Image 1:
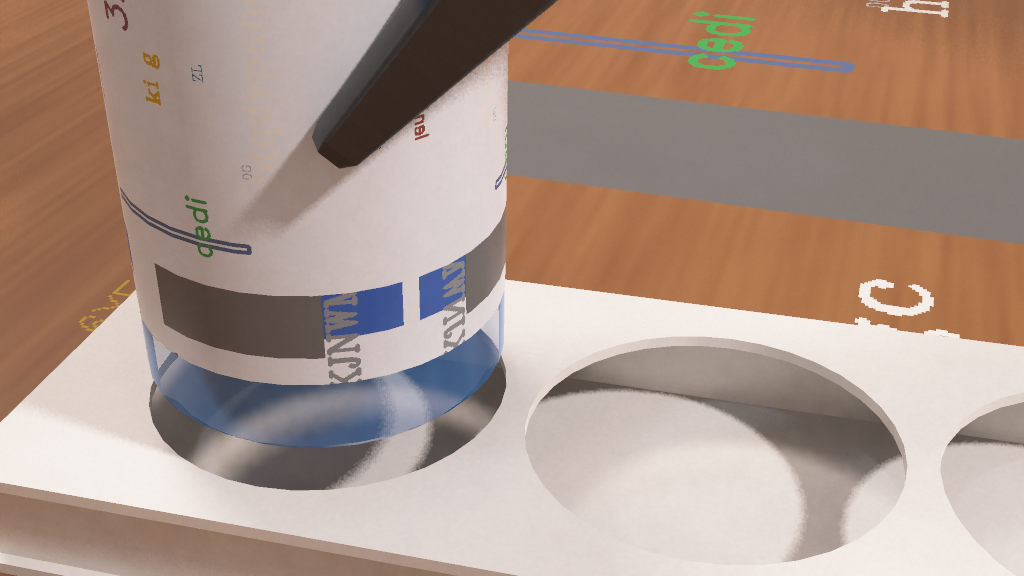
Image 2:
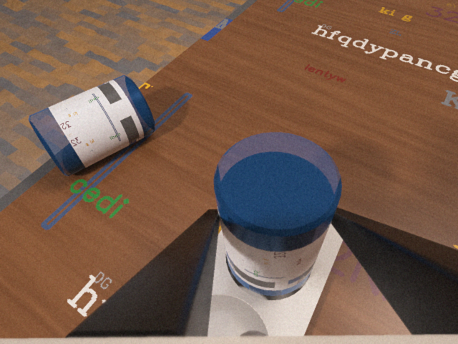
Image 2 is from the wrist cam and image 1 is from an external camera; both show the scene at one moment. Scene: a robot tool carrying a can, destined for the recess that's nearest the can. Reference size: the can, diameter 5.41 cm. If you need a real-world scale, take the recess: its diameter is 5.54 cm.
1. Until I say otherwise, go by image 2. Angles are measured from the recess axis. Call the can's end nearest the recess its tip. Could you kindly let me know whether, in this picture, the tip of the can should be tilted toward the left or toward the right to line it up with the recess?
The tip should be tilted toward the left.
